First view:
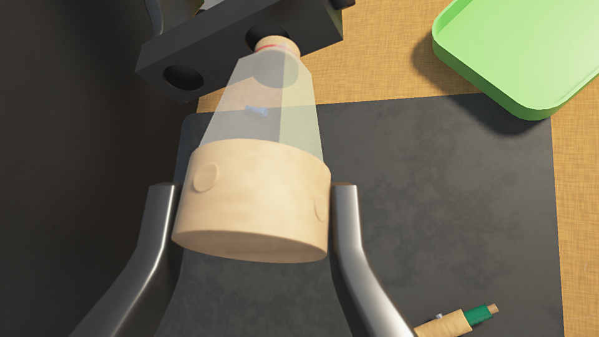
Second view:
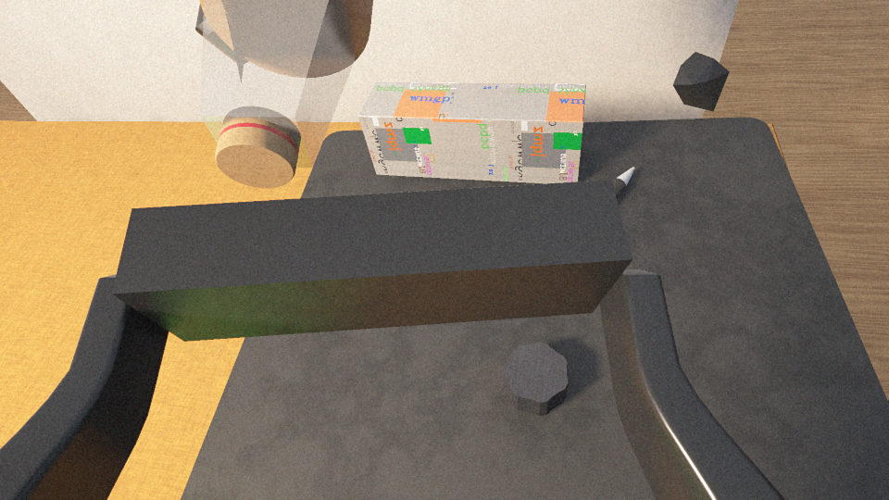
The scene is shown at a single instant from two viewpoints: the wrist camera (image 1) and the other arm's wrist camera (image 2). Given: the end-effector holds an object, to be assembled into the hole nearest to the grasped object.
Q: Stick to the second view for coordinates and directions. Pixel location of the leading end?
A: (255,167)
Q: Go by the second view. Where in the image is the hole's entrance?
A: (298,235)
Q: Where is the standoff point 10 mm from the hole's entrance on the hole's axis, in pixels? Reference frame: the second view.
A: (301,192)
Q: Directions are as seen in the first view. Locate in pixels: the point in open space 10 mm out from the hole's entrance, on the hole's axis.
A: (266,62)
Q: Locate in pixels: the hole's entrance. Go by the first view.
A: (267,42)
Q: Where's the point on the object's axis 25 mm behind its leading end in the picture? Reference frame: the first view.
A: (269,114)
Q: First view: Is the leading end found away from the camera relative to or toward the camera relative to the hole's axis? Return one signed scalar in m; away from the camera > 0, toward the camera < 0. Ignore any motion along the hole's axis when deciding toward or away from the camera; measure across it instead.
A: -0.0088
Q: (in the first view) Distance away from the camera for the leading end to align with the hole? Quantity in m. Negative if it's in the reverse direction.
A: 0.0088
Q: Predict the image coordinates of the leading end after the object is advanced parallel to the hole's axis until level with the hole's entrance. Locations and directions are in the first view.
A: (279,24)
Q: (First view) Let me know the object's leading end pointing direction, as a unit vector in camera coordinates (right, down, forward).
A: [0.08, -0.91, 0.41]
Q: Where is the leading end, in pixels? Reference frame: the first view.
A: (277,52)
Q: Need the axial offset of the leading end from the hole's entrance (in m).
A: 0.0132
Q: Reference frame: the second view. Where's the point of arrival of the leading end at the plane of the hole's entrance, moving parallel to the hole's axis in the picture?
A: (248,225)
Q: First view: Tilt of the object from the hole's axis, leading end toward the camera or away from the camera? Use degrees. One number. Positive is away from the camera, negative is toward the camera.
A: -3
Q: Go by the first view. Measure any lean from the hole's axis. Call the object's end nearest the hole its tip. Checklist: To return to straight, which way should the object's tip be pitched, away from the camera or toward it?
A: The tip should be pitched 3° away from the camera.
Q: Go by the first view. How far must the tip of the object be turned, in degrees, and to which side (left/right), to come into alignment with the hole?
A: 4 degrees, left
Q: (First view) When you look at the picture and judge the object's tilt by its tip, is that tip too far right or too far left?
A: The tip is too far right.
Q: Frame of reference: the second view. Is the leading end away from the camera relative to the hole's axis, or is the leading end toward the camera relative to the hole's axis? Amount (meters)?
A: 0.0021 m toward
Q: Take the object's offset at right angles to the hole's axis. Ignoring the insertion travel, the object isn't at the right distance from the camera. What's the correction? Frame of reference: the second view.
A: Move it farther from the camera.
